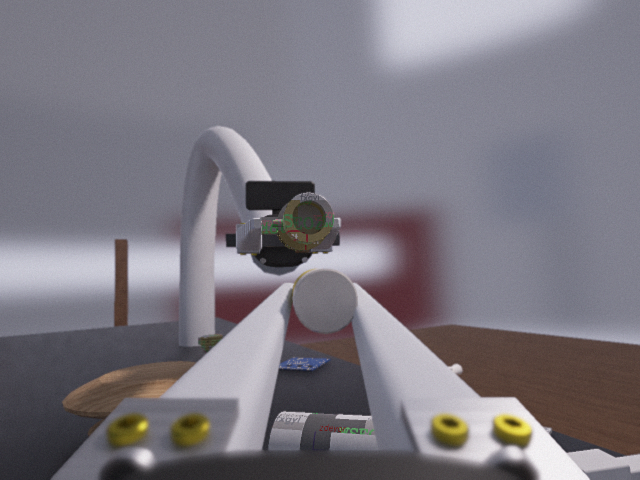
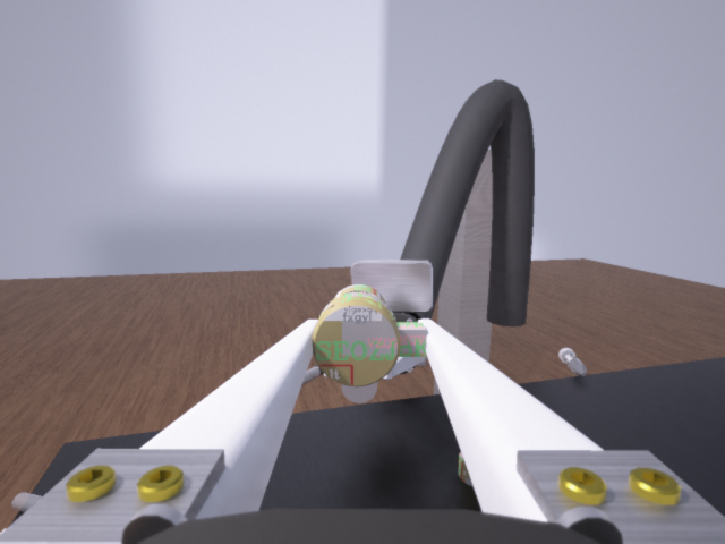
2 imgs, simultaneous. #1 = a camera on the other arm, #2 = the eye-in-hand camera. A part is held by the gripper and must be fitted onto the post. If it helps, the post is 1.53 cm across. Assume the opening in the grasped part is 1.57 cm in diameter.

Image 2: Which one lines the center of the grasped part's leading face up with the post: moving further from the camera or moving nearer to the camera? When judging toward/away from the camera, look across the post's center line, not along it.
Further

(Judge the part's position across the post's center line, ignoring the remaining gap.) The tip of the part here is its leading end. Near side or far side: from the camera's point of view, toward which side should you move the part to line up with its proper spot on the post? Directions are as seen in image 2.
Far side

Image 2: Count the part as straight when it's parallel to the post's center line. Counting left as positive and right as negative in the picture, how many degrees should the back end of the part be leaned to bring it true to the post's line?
3°

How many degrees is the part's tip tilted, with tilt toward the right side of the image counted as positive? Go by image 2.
-3°

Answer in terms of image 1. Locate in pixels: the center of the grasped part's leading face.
(309,217)

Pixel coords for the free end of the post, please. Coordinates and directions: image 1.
(312,290)

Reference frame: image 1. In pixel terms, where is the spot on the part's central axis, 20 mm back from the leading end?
(304,222)

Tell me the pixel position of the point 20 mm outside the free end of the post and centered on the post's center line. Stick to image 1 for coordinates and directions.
(309,288)

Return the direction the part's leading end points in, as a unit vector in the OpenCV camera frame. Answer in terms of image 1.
[0.15, -0.07, -0.99]

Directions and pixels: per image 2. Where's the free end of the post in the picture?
(359,386)

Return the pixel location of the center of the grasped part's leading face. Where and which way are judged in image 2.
(359,312)

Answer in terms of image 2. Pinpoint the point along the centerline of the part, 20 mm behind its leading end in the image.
(357,326)

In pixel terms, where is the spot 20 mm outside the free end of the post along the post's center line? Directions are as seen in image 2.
(355,408)

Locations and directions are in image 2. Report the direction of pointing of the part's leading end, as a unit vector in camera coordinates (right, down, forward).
[0.02, -0.15, 0.99]

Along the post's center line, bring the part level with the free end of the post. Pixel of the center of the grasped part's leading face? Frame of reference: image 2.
(359,310)

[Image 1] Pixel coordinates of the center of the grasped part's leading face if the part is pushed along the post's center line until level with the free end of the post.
(310,216)
